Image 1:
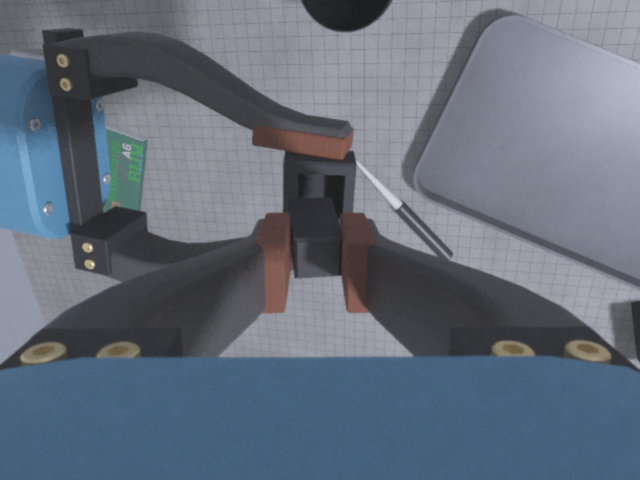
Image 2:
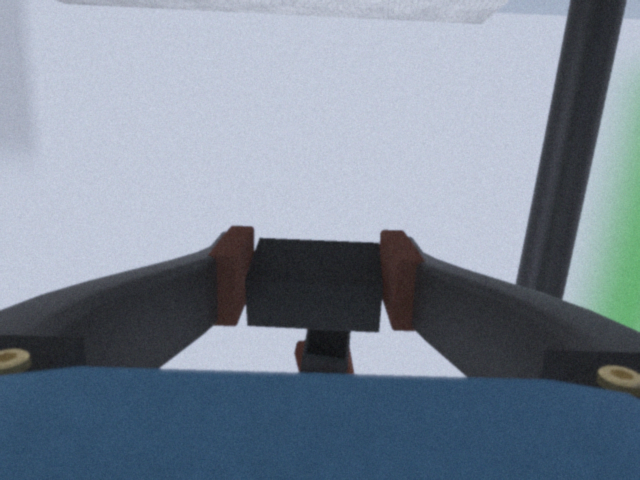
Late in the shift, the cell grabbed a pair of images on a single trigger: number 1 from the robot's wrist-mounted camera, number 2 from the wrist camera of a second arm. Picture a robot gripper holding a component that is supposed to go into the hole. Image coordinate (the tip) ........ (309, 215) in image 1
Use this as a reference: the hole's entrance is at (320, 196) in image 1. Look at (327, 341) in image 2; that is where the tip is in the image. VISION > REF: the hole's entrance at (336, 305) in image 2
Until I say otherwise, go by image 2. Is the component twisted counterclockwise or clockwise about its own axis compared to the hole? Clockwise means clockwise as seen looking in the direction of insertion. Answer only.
Counterclockwise

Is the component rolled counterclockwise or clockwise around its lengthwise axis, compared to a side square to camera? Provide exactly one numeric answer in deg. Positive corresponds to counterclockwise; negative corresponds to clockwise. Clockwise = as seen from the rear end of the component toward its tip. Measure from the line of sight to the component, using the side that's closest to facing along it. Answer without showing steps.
-1

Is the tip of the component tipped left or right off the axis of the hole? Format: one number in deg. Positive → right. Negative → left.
+5

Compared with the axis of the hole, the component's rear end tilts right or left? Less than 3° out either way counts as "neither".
Left

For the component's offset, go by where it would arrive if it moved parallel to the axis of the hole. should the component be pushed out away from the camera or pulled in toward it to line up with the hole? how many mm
pushed out away from the camera, 3.7 mm

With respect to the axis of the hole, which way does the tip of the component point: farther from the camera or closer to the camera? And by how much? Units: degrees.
Closer, 7°

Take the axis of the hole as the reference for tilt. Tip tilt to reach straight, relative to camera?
7° away from the camera.
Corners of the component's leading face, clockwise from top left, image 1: (290, 200), (327, 198), (327, 230), (291, 232)
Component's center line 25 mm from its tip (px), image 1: (318, 257)
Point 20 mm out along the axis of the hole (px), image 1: (321, 220)
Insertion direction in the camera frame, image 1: [0.00, -0.44, 0.90]
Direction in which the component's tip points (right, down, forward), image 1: [-0.11, -0.53, 0.84]
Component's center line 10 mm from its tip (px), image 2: (324, 363)
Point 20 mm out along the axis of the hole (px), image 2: (334, 355)
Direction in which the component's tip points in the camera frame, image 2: [0.10, -0.82, -0.57]
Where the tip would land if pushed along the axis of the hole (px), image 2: (328, 311)
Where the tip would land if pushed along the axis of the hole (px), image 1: (309, 202)

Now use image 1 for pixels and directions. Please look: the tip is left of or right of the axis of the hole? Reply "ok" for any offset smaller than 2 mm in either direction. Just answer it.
Left

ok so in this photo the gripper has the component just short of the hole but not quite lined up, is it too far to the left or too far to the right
too far to the left

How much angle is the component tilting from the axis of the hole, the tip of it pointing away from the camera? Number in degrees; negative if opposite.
-6

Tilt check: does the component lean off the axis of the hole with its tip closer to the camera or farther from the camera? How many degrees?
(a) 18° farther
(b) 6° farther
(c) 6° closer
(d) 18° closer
c

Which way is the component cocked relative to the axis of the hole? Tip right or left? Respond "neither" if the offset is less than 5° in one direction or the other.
Left

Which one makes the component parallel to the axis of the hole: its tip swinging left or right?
Right
